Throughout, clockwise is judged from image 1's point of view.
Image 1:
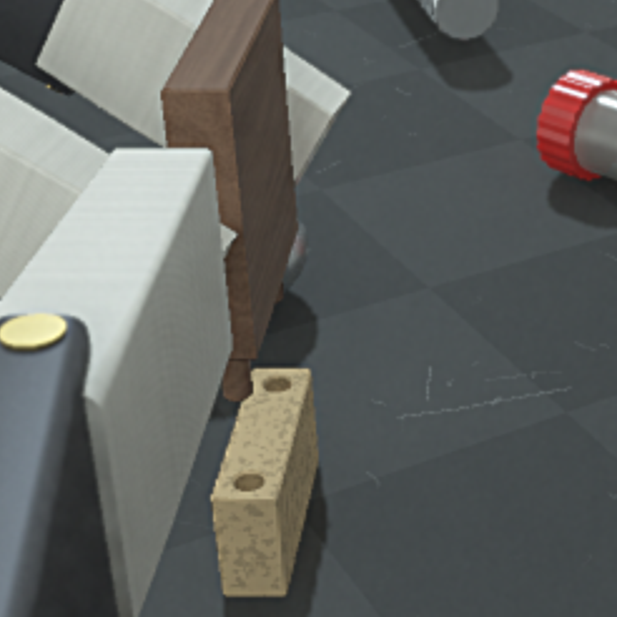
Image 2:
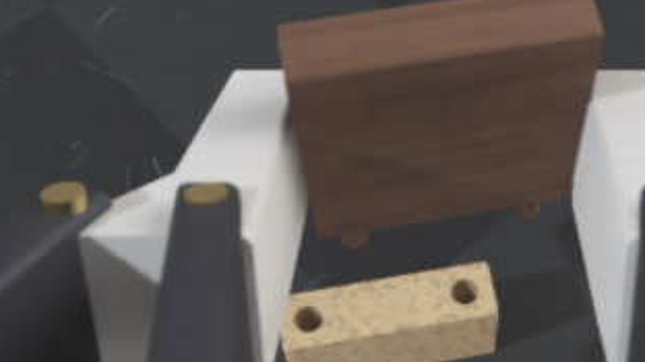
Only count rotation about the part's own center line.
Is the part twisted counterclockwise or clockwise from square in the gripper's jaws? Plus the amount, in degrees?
11° counterclockwise
